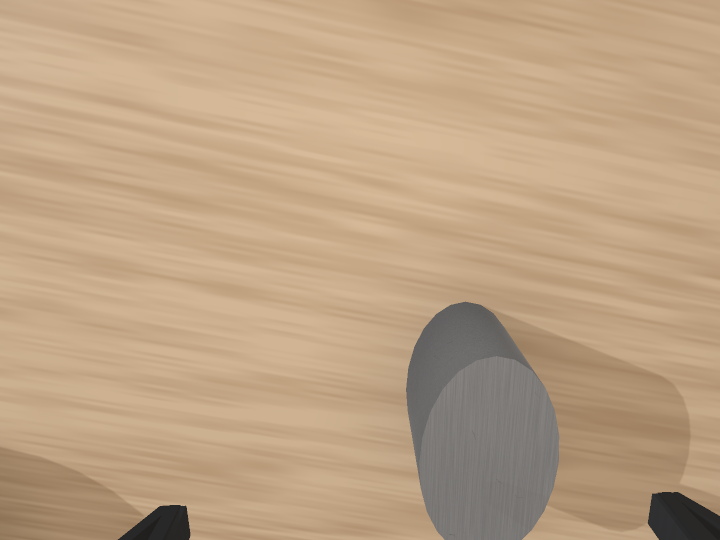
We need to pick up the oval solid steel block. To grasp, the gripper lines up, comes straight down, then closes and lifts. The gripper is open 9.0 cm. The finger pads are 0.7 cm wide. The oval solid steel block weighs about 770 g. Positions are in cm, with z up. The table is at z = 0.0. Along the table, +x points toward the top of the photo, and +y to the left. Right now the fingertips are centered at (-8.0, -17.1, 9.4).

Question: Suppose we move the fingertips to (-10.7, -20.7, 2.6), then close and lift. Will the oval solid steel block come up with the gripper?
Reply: Yes.
